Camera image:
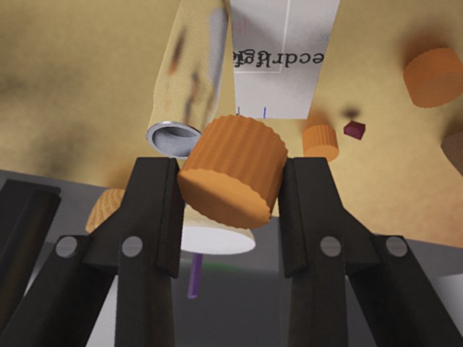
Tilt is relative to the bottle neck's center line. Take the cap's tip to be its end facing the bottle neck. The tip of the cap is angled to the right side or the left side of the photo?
It is angled to the right side.

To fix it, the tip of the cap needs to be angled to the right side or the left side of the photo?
It needs to be angled to the left side.

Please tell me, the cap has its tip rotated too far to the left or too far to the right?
Too far to the right.

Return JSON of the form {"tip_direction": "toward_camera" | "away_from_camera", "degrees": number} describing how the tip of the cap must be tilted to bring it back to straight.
{"tip_direction": "toward_camera", "degrees": 3}

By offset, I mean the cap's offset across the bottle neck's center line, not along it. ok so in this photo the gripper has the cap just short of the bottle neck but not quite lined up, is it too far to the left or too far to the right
too far to the right

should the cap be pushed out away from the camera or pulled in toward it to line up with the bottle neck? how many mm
pushed out away from the camera, 19.8 mm

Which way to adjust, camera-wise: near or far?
Far.

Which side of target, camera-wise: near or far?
Near.
